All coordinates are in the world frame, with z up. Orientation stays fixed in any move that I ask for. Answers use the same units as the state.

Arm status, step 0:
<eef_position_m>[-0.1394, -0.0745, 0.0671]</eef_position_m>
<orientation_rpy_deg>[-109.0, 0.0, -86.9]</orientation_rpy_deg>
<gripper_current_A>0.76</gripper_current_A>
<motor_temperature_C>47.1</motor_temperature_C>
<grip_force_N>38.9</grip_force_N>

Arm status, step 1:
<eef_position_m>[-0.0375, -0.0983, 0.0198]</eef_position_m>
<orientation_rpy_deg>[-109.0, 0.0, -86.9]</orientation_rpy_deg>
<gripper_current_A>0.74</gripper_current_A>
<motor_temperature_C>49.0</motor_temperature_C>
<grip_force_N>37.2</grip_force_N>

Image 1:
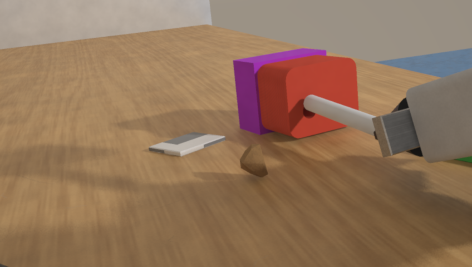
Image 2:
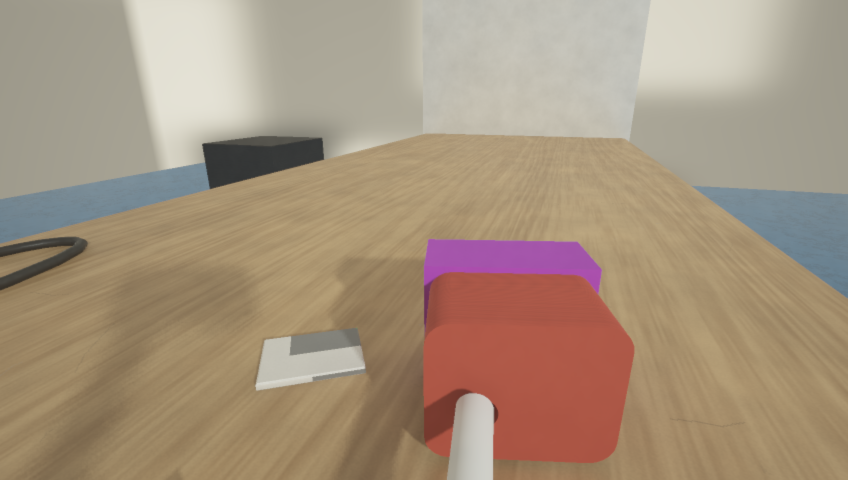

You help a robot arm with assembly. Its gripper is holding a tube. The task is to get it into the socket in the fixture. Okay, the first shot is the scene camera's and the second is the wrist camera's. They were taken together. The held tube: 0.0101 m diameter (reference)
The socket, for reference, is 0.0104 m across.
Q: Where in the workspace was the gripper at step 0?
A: [-0.1394, -0.0745, 0.0671]
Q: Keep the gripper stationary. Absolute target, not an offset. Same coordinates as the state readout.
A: [-0.0375, -0.0983, 0.0198]
